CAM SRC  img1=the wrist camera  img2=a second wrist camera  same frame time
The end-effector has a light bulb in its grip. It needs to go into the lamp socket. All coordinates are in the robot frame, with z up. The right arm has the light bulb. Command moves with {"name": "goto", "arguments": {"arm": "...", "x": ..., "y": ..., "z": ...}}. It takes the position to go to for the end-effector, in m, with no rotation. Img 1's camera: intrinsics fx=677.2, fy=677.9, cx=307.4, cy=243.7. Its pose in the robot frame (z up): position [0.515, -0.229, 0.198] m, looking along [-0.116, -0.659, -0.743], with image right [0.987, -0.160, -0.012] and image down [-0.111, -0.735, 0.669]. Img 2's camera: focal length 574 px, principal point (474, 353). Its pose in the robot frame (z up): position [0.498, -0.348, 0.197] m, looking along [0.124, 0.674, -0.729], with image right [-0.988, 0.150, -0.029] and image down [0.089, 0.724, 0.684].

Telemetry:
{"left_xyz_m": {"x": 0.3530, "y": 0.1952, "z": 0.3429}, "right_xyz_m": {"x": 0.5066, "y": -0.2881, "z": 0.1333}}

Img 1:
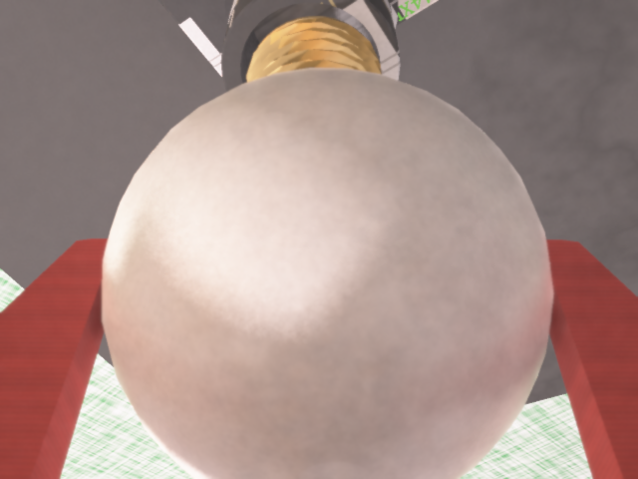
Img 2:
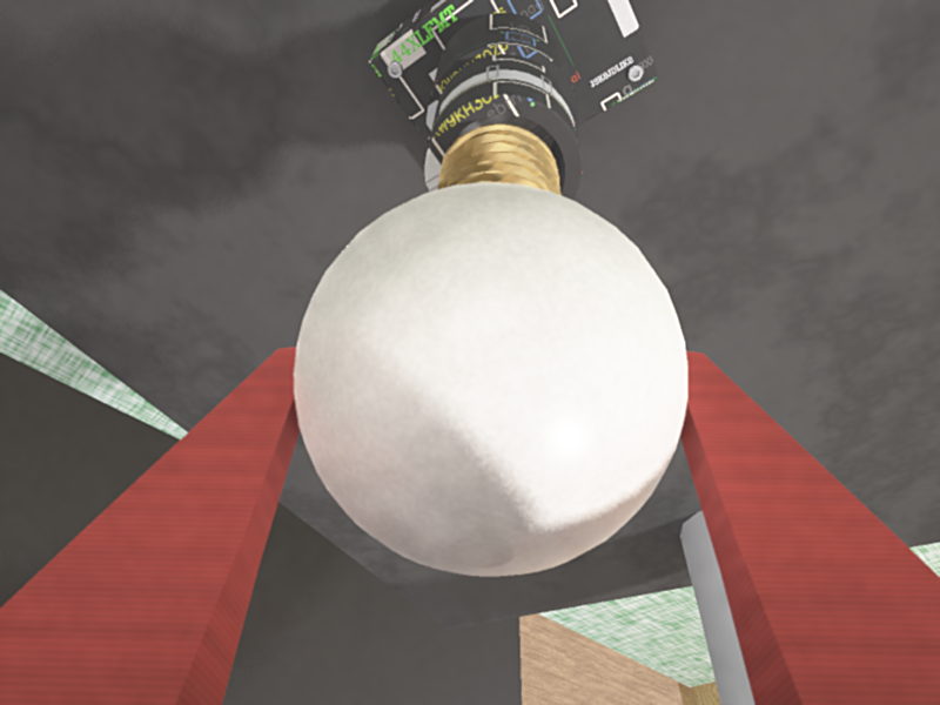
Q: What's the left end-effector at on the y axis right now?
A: 0.1952 m

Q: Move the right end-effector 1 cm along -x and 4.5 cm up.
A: {"name": "goto", "arguments": {"arm": "right", "x": 0.4966, "y": -0.2881, "z": 0.1783}}

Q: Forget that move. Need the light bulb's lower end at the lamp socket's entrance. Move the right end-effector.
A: {"name": "goto", "arguments": {"arm": "right", "x": 0.5058, "y": -0.2875, "z": 0.1313}}
